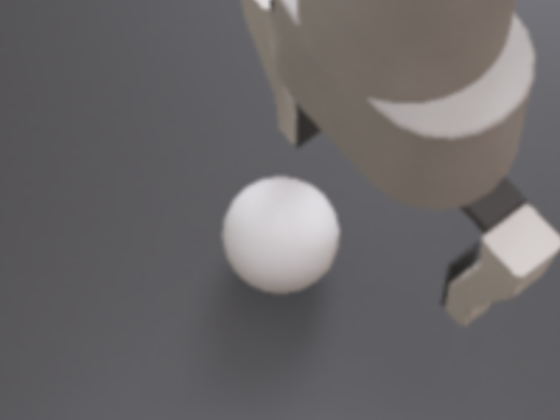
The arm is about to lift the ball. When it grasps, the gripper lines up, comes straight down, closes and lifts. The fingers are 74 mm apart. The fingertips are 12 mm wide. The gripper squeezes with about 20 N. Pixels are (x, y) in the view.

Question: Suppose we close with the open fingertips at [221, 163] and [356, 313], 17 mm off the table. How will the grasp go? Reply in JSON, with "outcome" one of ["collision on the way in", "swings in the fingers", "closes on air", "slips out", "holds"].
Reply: {"outcome": "holds"}
